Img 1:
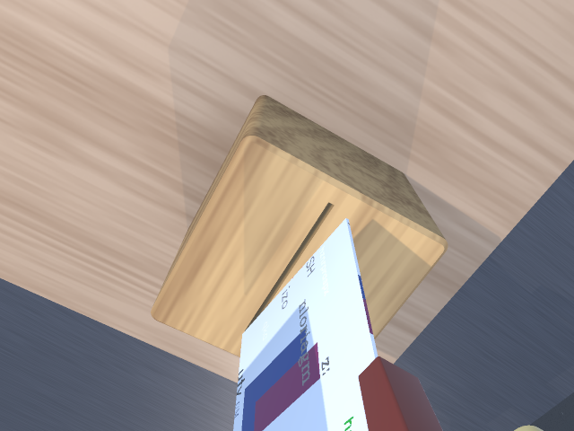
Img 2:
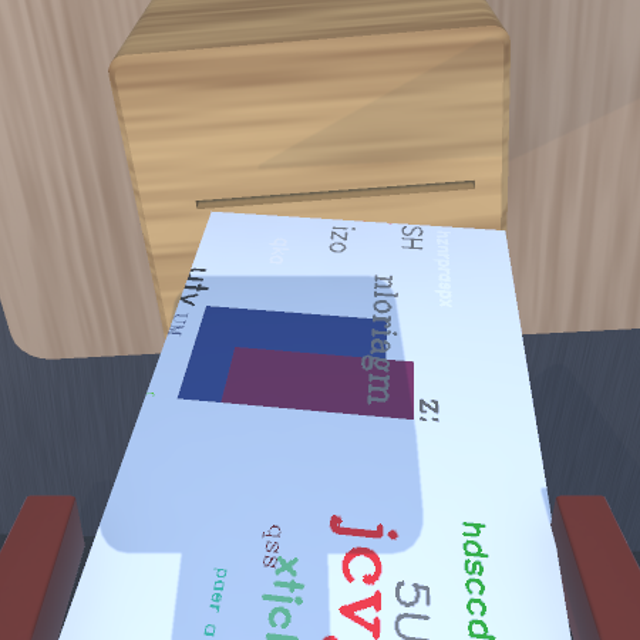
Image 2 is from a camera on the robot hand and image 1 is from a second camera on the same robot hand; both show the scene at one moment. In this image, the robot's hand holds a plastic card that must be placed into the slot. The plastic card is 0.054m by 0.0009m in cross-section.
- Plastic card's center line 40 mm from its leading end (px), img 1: (293, 398)
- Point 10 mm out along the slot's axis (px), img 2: (335, 223)
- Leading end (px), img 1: (290, 281)
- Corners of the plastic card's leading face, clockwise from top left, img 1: (342, 221), (345, 222), (247, 332), (244, 331)
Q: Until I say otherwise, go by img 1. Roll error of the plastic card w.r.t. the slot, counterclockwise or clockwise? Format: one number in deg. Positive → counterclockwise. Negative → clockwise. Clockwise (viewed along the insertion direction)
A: -5
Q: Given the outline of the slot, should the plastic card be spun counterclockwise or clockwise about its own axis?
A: Counterclockwise
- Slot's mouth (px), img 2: (334, 194)
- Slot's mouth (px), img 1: (286, 272)
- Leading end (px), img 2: (355, 222)
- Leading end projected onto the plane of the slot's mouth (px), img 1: (291, 263)
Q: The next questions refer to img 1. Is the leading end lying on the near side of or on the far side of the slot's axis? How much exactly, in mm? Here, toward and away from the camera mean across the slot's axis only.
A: Near side, 3.4 mm
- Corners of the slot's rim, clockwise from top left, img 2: (197, 200), (473, 180), (473, 189), (198, 209)
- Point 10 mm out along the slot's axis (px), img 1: (285, 289)
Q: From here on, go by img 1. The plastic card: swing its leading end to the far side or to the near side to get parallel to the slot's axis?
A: Far side
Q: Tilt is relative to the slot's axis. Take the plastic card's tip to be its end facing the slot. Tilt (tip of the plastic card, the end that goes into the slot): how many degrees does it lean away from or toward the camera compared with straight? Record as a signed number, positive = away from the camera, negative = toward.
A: -8°
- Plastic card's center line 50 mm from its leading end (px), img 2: (331, 472)
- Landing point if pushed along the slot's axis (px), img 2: (353, 192)
